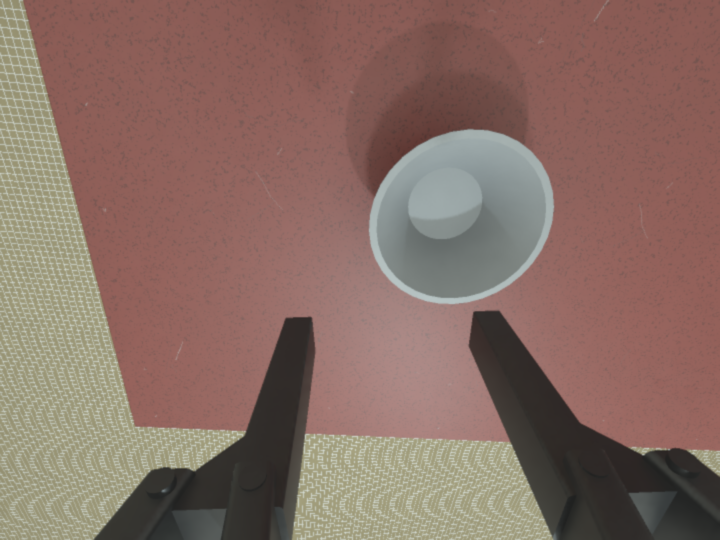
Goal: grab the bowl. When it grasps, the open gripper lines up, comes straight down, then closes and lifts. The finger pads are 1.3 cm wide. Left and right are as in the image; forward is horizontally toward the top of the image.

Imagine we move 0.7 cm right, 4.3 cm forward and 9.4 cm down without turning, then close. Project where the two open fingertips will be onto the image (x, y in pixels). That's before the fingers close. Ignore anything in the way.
(341, 134) and (440, 132)

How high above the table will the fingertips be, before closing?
2.1 cm

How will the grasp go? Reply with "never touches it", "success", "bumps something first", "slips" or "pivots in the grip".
bumps something first
